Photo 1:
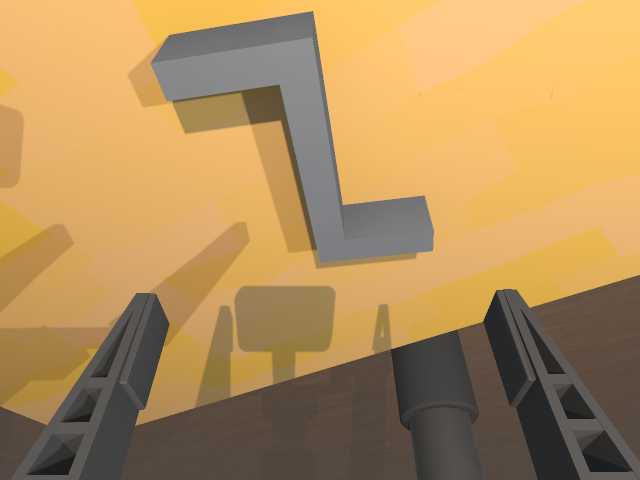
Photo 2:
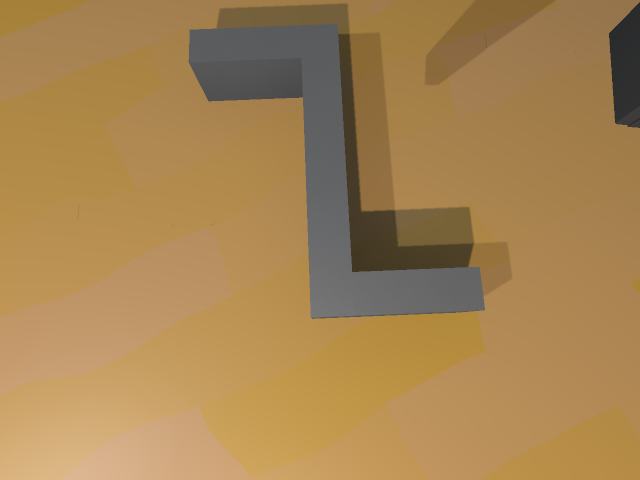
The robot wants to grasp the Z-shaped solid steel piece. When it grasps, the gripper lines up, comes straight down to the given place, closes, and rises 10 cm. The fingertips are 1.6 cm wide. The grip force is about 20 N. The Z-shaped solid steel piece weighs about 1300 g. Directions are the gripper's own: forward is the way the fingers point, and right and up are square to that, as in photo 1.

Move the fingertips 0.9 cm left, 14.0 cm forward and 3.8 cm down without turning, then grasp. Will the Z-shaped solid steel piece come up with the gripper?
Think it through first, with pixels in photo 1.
Open fingertips: [224, 156] and [393, 154]
Their height above the table: 1.0 cm
Way in: clear.
The fingers overlap it by 2.4 cm from their tips.
Width at the pads: 2.0 cm
Once gripped, the pads press on it about 5° from head-on.
Weight: about 1300 g
Center of mass: [317, 156], 0.4 cm horizontally from the middle of where it's gripped
The pads can hold that.
Answer: Yes
